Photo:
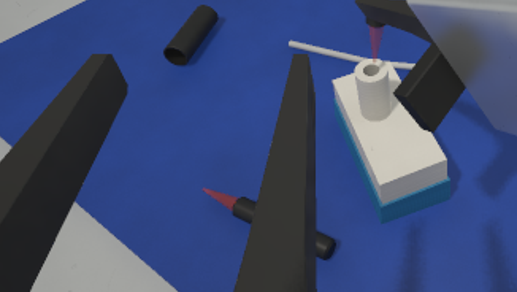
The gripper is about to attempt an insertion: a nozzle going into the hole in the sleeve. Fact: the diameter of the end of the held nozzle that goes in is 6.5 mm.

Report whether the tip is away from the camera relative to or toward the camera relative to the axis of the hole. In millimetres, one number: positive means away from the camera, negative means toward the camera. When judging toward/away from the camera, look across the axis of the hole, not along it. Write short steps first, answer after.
Tip at [374, 62], hole at [371, 70]
Gap along the axis ≈ 6.1 mm
Pushed straight in, it lands at [375, 72]
Its miss has a component of 2.9 px toward the camera
Scale that way ≈ 1.62 px/mm
Offset = 2.9 / 1.62 = 1.8 mm
Final answer: -1.8

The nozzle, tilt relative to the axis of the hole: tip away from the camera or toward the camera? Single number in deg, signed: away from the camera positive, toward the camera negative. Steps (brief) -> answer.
If it were straight, the nozzle would be seen about 47° from end-on
It's seen about 55° from end-on
Its rear end leans 55 - 47 = 8° away from the camera, so its tip points toward the camera
Final answer: -8

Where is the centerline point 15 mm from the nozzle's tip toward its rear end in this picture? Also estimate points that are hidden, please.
[376, 32]

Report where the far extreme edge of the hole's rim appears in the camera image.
[370, 64]

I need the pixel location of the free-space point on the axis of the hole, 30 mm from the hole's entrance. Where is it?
[364, 16]

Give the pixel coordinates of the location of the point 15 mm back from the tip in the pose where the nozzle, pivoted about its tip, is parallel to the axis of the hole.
[371, 35]

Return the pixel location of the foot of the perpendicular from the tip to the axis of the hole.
[369, 59]

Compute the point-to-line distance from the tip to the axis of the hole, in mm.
2.5 mm
